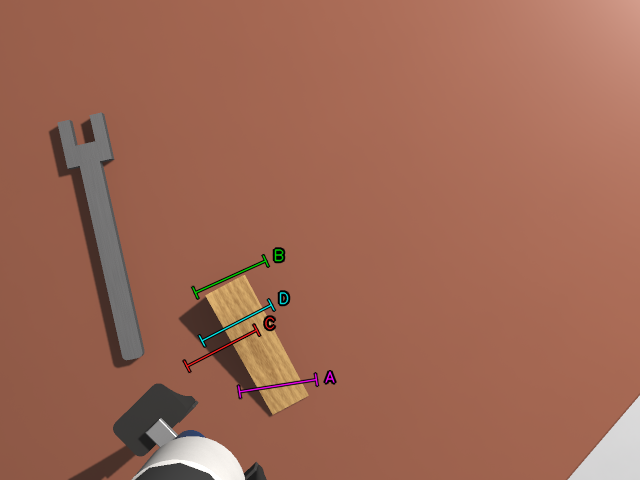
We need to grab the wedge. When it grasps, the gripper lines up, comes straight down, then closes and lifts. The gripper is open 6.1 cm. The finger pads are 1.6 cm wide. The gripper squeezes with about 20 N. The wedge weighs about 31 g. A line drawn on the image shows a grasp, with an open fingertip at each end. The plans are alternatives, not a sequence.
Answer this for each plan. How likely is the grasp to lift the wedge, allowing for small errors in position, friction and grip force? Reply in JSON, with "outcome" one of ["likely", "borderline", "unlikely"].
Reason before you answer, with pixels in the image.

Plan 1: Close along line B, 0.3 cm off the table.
Open fingertips: (195, 292) and (265, 260)
Way in: clear.
The fingers overlap it by 2.3 cm from their tips.
Width at the pads: 3.1 cm
Once gripped, the pads press on it head-on.
Weight: about 31 g
Center of mass: (249, 329), 3.9 cm horizontally from the middle of where it's gripped
The pads can hold that.
Answer: {"outcome": "likely"}

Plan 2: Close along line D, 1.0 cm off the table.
Open fingertips: (202, 340) and (271, 305)
Way in: clear.
The fingers overlap it by 1.1 cm from their tips.
Width at the pads: 3.1 cm
Once gripped, the pads press on it head-on.
Weight: about 31 g
Center of mass: (249, 329), 0.9 cm horizontally from the middle of where it's gripped
The pads can hold that.
Answer: {"outcome": "likely"}
